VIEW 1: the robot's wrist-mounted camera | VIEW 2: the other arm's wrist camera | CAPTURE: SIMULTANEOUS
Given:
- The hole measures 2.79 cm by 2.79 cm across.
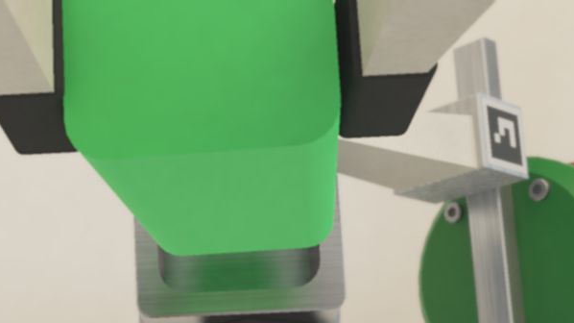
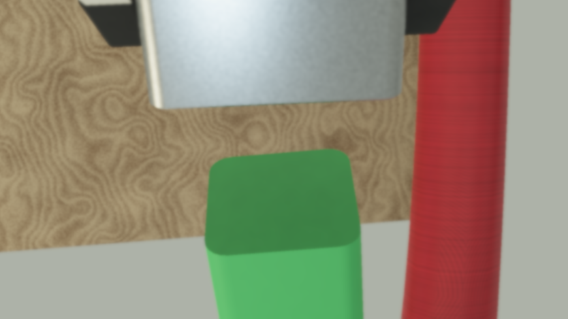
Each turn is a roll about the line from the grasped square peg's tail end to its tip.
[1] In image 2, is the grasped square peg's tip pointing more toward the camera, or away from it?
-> Toward
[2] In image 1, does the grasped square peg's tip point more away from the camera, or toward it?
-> Away
